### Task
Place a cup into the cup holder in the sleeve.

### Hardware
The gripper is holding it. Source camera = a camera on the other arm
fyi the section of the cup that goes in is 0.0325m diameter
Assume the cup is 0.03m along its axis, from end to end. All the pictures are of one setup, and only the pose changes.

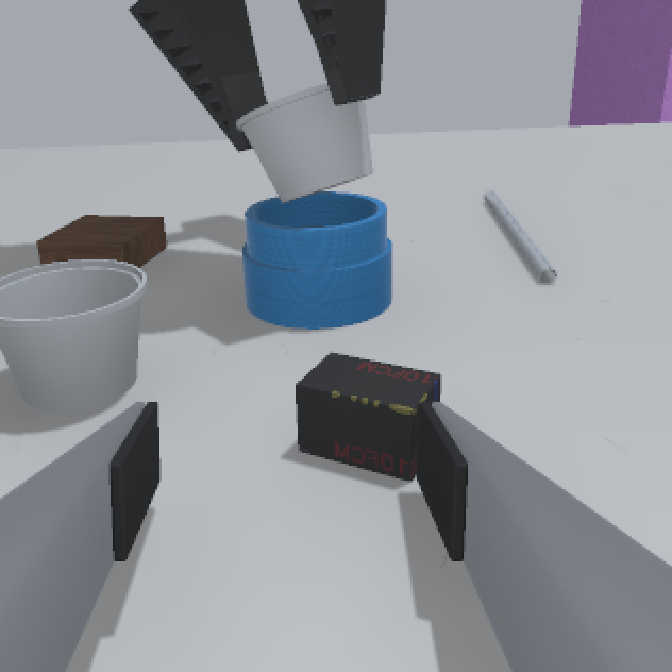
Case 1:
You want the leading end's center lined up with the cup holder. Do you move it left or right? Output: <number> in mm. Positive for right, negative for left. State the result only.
-4
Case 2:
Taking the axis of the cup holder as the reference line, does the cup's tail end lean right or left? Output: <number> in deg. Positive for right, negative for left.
-16
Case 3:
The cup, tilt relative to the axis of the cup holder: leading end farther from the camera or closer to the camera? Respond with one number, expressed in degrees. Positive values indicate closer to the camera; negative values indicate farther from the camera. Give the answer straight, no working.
15
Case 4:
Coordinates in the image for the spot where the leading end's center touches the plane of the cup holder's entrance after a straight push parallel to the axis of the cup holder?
[328, 205]

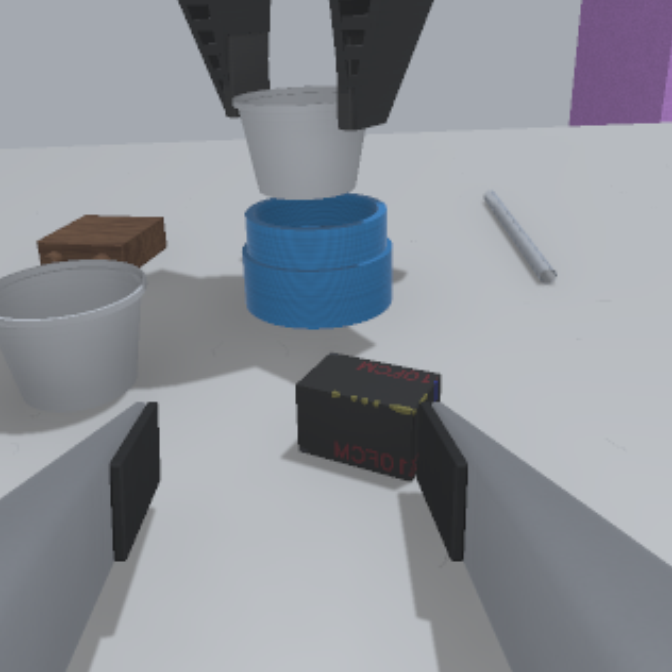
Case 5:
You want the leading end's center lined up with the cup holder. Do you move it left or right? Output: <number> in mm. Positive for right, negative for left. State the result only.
3
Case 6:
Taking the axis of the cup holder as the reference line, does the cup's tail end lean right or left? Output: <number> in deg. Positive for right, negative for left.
0
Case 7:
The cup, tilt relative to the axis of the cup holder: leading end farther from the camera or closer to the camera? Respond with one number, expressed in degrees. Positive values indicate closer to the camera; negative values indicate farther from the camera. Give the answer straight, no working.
0
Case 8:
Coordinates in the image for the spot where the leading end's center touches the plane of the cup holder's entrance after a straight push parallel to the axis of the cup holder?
[308, 209]
